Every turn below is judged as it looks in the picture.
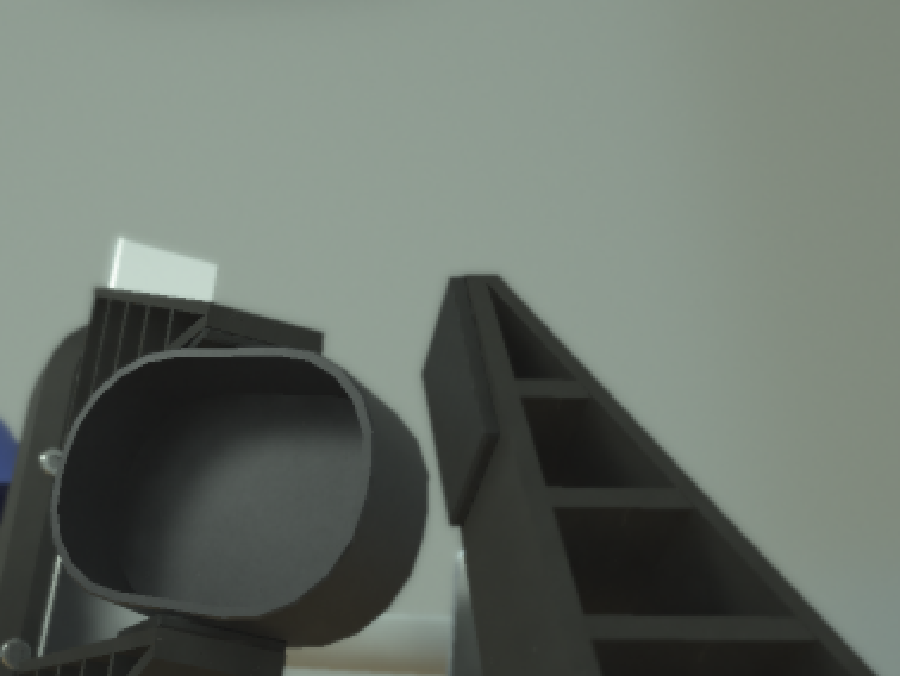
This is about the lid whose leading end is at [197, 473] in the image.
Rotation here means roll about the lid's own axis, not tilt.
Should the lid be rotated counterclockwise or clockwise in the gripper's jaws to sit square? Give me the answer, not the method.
Counterclockwise
